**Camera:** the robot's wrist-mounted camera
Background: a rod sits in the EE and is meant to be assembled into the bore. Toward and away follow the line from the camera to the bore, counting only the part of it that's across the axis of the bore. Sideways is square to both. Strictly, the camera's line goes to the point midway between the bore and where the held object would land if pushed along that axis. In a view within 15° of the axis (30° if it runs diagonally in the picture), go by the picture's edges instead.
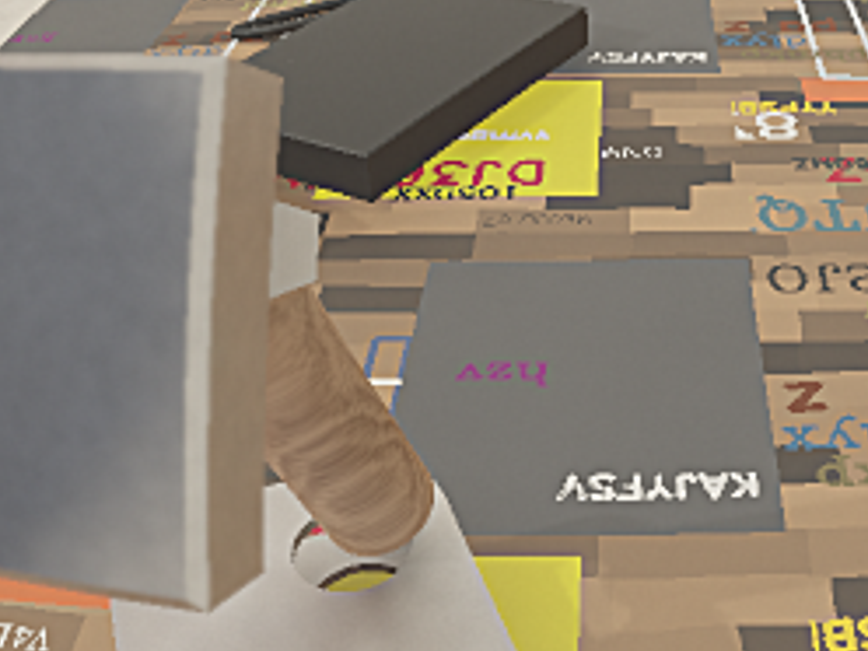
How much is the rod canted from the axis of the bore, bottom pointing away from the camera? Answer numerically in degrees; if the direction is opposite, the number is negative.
12
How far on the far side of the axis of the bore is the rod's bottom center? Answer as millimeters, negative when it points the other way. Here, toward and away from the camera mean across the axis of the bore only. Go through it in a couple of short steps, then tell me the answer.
Bottom at [378, 503], bore at [350, 547]
Gap along the axis ≈ 6.0 mm
Pushed straight in, it lands at [383, 530]
Its miss has a component of 10.2 px farther from the camera
Scale that way ≈ 4.29 px/mm
Offset = 10.2 / 4.29 = 2.4 mm
Final answer: 2.4
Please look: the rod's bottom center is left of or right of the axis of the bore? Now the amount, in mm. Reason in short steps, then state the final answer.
Bottom at [378, 503], bore at [350, 547]
Gap along the axis ≈ 6.0 mm
Pushed straight in, it lands at [383, 530]
Its miss has a component of 36.1 px right
Scale that way ≈ 6.08 px/mm
Offset = 36.1 / 6.08 = 5.9 mm
Final answer: Right, 5.9 mm
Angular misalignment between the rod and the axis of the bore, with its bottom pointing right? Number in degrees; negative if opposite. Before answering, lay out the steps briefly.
Bottom at [378, 503]
30 mm back along its center line: [301, 397]
If it were straight, that would be at [349, 353]
The difference has a component of 55.7 px left
At about 6.85 px/mm, that's 55.7 / 6.85 = 8.1 mm
Its upper end leans asin(8.1 / 30) = 16° that way, so its bottom points right
Final answer: 16
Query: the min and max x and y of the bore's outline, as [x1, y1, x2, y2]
[291, 505, 410, 592]
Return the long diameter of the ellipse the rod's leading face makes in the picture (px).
119 px
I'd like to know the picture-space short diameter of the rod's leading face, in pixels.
95 px
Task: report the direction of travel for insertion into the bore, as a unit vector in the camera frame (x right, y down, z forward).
[-0.02, 0.85, 0.53]
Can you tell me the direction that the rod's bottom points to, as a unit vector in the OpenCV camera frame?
[0.16, 0.66, 0.74]
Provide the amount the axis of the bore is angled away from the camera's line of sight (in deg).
46°
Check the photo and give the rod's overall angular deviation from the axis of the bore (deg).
19°
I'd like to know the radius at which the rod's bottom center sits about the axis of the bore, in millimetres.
6.4 mm
